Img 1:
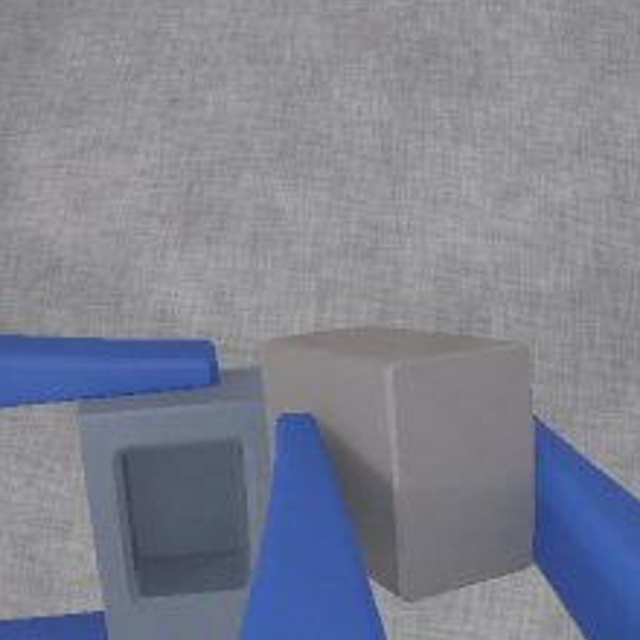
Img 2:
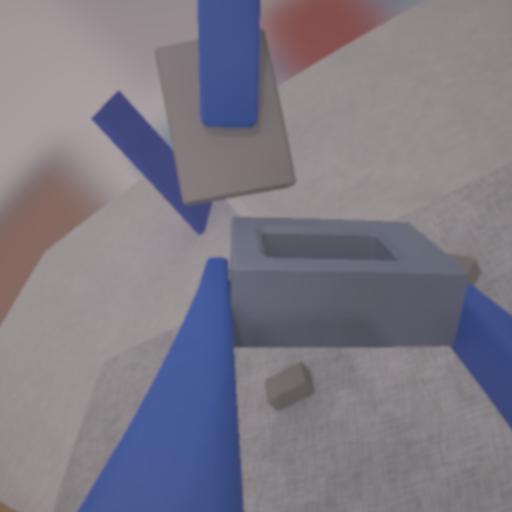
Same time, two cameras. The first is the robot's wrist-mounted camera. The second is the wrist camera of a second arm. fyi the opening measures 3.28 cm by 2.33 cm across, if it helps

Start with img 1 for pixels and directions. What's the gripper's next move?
Swing the held piece's rear end 16° to the left and 9° away from the viewer, pivoting on its leading end. Move the held piece 29.4 mm to the left and 16.9 mm away from the viewer. Then slide it straight in.

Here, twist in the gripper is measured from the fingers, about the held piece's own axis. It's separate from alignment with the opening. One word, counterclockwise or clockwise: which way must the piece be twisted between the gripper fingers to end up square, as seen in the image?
clockwise

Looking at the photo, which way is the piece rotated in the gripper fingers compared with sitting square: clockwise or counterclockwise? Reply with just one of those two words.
counterclockwise
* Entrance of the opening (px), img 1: (189, 526)
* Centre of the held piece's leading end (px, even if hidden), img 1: (325, 420)
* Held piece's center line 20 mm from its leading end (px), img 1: (377, 439)
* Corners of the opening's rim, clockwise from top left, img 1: (119, 454), (244, 443), (252, 592), (138, 602)
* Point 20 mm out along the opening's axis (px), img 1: (193, 581)
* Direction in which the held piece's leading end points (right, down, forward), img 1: [-0.28, -0.19, 0.94]
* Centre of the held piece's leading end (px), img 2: (239, 195)
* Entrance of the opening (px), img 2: (328, 241)
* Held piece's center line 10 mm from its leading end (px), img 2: (233, 162)
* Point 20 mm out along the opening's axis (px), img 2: (333, 163)
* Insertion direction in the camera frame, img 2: [0.00, 0.91, 0.41]
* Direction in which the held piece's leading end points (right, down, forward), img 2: [0.19, 0.97, 0.16]
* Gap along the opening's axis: 5.7 mm
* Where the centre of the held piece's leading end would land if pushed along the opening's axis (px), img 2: (239, 214)
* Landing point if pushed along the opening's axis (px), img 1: (319, 409)

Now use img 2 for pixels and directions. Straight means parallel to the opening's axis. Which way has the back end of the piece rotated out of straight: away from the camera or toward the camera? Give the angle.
Away from the camera, 13°

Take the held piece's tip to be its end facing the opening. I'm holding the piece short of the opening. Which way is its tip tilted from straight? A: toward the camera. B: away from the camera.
A

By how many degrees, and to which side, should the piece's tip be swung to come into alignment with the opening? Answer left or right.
13 degrees, left
